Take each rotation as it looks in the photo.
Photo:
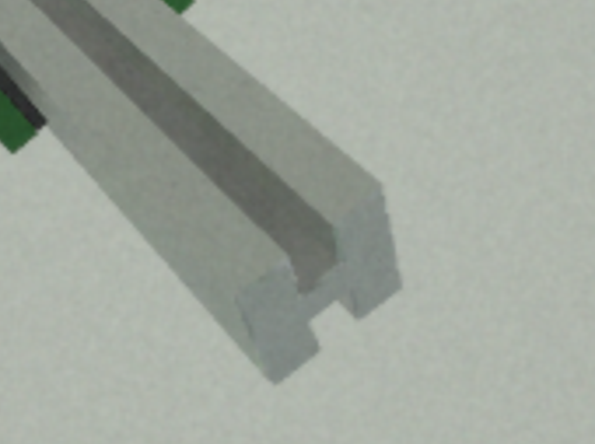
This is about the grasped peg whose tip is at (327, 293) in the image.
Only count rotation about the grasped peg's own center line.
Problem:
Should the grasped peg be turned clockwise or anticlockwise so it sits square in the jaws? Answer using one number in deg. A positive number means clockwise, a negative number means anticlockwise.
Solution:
-7.8

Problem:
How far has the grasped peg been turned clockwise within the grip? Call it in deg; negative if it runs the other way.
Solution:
7.8
